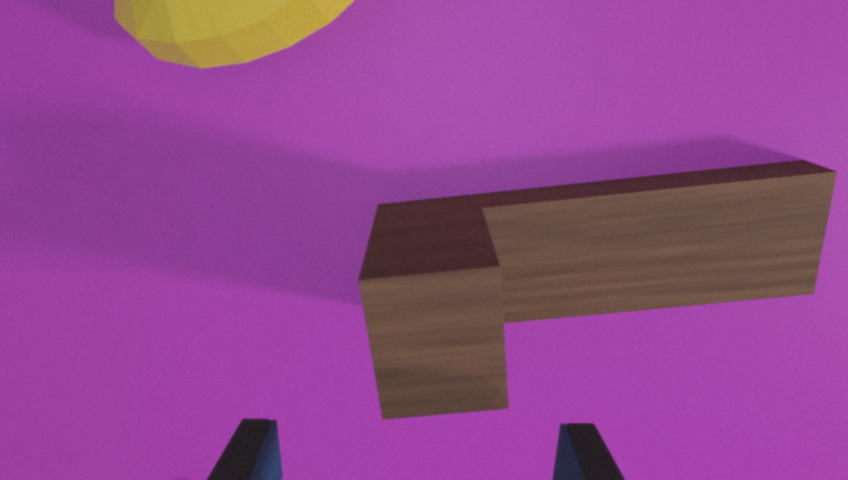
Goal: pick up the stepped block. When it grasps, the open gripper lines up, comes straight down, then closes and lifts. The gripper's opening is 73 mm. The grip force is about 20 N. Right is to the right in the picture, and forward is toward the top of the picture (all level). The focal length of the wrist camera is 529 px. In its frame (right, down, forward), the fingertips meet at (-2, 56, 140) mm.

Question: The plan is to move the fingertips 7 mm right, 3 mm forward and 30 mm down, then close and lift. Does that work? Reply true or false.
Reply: true

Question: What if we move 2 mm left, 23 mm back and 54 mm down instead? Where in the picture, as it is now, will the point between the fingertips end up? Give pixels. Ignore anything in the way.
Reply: (414, 391)

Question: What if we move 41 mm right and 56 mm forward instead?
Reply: (600, 257)

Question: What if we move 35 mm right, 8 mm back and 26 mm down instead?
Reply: (530, 408)

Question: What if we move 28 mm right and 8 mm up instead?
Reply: (528, 473)

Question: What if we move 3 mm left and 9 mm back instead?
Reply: (407, 476)
